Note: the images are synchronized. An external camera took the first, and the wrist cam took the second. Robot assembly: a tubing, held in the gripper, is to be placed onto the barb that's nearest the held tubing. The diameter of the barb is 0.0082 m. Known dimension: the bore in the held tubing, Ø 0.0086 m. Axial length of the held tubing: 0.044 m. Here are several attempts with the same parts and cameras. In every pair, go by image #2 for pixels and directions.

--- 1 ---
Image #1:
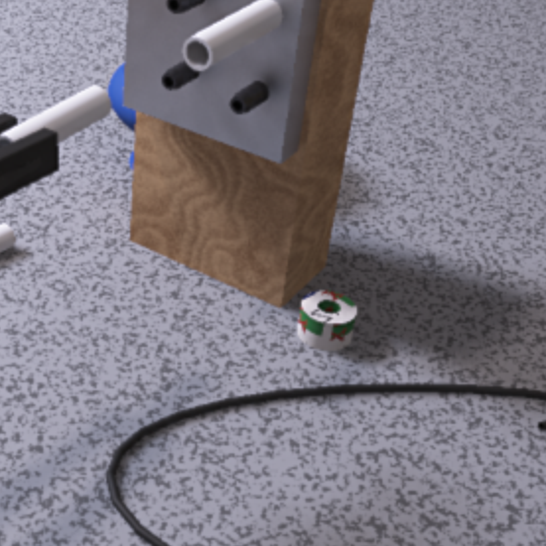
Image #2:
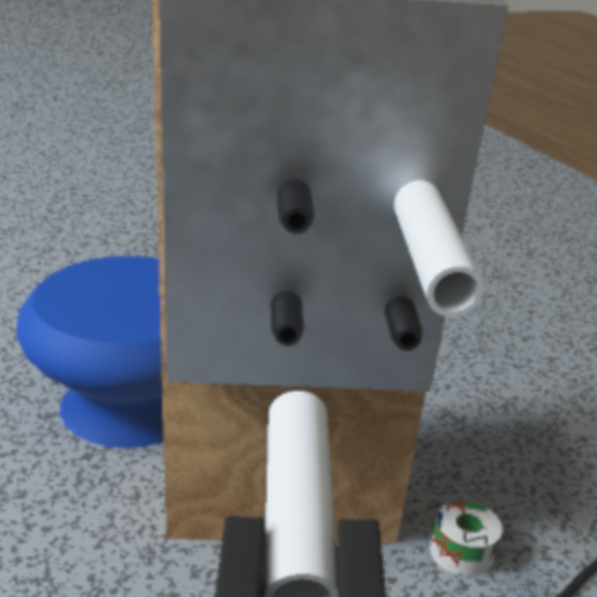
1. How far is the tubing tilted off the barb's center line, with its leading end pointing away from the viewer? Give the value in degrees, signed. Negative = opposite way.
-1

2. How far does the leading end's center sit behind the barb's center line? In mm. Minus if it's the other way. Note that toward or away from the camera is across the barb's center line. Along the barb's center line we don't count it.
-7.6

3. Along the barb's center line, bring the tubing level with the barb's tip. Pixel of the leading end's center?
[290, 307]

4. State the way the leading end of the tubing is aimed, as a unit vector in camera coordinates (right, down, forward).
[-0.02, -0.58, 0.82]

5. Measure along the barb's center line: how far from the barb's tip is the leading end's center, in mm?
41.2 mm

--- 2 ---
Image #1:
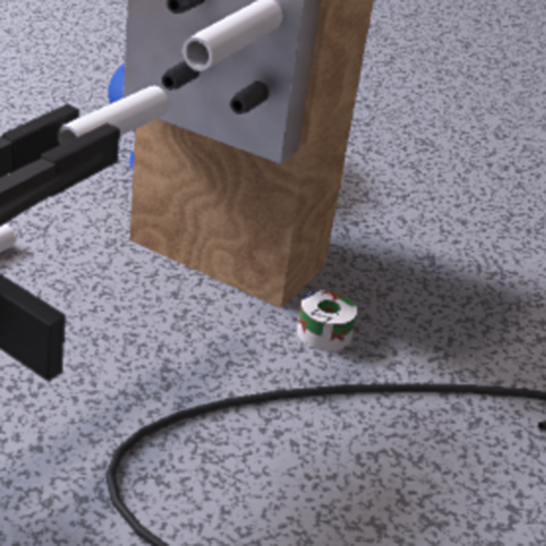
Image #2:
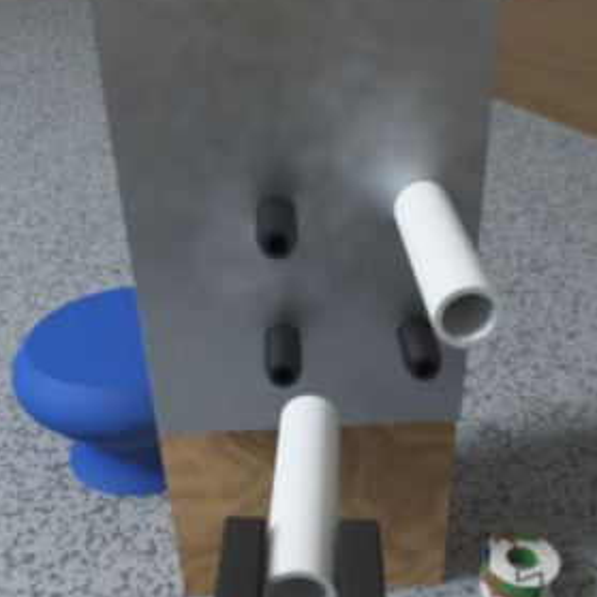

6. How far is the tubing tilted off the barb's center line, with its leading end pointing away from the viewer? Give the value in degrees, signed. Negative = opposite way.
1

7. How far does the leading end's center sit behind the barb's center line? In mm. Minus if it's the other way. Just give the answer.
1.2

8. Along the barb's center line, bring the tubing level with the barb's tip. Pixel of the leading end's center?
[307, 378]

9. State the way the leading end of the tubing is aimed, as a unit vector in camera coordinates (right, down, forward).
[0.05, -0.55, 0.83]

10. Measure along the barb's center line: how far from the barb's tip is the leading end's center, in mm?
13.5 mm

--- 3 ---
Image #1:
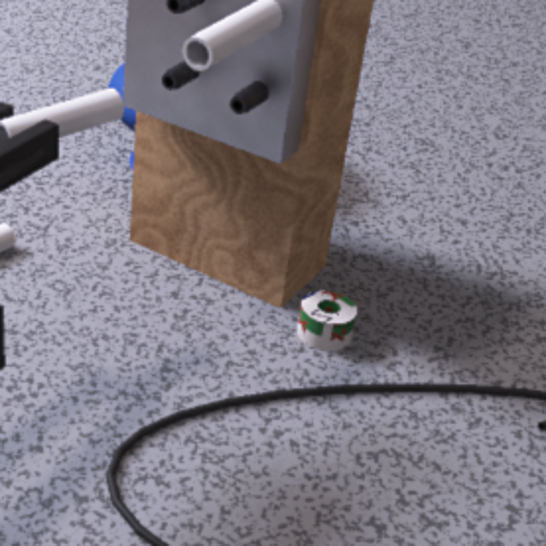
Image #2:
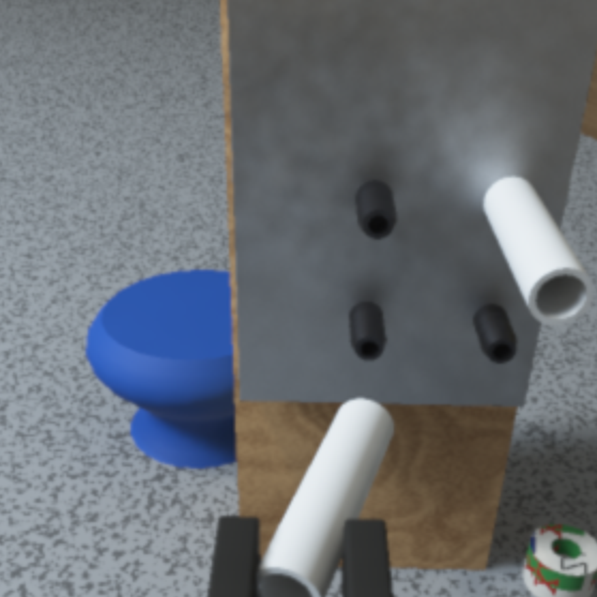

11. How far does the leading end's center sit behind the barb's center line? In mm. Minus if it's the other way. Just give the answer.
-1.5

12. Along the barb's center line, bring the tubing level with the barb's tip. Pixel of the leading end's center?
[359, 343]

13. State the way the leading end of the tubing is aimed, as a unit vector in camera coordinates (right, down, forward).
[0.33, -0.53, 0.78]

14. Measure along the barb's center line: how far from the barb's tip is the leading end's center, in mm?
28.8 mm

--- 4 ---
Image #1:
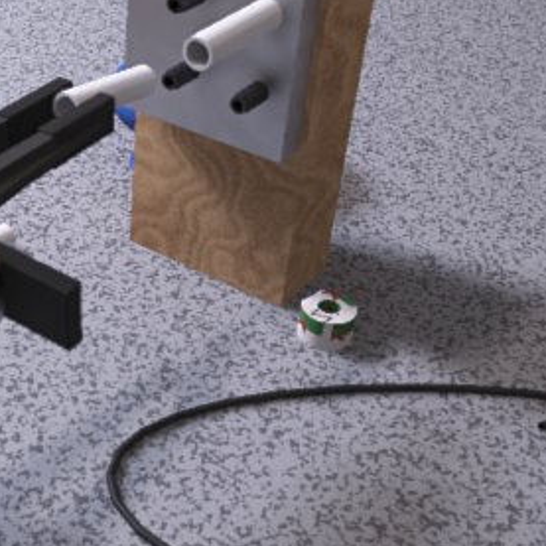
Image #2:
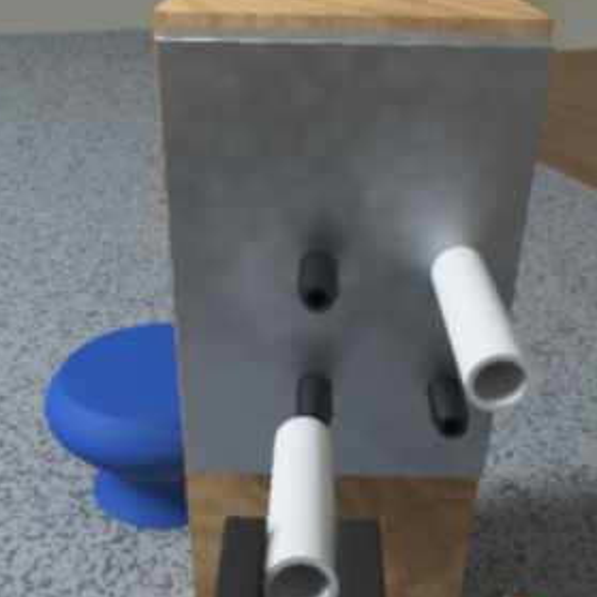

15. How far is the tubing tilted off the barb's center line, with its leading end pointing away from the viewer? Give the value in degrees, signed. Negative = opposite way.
7

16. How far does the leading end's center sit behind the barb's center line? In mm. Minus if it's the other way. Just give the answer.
-4.1

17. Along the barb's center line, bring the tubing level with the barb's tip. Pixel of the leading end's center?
[304, 407]

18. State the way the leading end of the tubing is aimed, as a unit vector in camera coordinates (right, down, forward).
[0.01, -0.41, 0.91]

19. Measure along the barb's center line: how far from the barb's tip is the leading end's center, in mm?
12.2 mm
